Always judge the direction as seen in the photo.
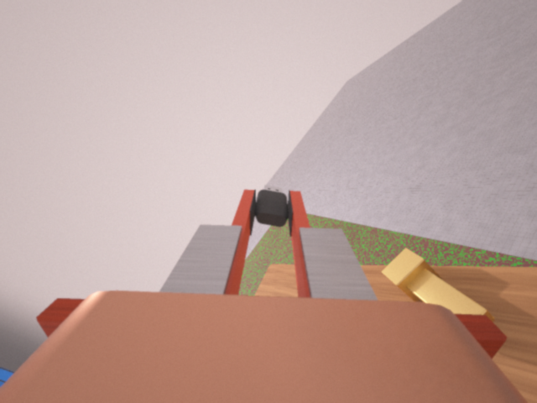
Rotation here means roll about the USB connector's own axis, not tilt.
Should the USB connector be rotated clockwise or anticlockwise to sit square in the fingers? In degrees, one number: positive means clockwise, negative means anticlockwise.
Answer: -10
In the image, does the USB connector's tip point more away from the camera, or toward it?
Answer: away
